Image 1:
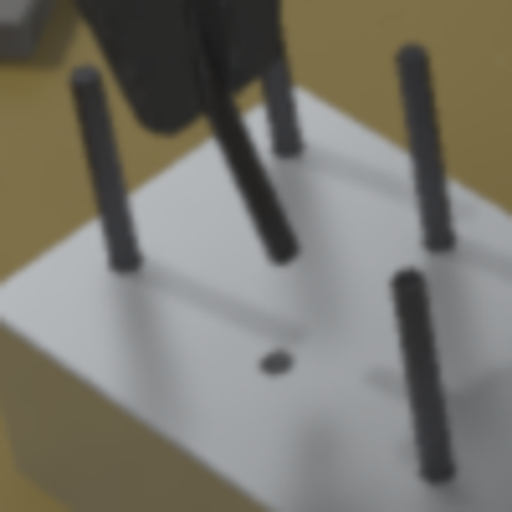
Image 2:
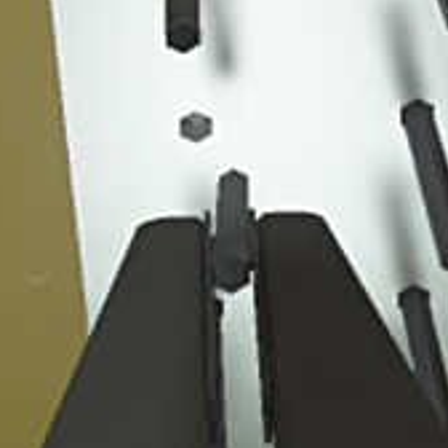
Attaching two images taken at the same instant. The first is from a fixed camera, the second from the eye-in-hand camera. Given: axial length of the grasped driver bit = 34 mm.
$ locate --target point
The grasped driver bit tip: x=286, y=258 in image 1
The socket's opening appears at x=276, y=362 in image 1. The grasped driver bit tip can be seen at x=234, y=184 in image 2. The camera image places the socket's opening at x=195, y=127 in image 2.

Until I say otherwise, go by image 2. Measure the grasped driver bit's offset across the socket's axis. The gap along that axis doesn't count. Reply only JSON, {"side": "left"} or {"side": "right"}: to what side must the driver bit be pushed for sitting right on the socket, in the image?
{"side": "left"}
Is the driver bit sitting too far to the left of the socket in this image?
No
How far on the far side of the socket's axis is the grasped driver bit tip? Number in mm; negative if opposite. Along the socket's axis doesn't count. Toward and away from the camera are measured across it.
-0.2
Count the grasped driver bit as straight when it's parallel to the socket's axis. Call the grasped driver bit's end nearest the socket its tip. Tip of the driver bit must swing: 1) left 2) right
1
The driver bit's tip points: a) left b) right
b
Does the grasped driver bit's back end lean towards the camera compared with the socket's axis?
Yes
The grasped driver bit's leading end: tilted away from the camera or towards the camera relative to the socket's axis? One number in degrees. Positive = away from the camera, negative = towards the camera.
19
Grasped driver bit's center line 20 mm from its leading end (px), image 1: x=221, y=111
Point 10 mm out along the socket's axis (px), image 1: x=264, y=299
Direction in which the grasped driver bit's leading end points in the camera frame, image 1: [0.32, 0.85, 0.42]
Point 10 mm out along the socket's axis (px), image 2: x=196, y=171
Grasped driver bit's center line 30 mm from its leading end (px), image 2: x=231, y=261
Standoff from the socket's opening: 13.3 mm
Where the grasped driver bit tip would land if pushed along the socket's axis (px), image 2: x=230, y=124
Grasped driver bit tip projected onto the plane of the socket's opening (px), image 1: x=301, y=342
